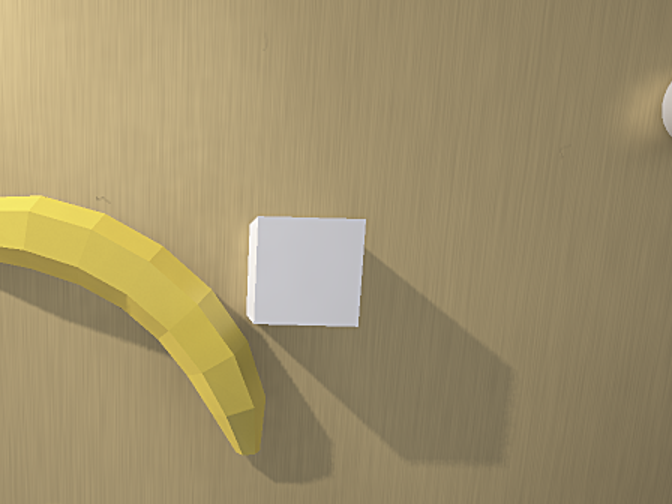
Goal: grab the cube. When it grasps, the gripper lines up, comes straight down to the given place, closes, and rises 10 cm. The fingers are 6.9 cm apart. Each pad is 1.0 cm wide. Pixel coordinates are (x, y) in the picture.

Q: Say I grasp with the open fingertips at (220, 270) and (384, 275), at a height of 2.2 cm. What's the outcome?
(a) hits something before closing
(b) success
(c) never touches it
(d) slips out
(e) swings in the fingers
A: b
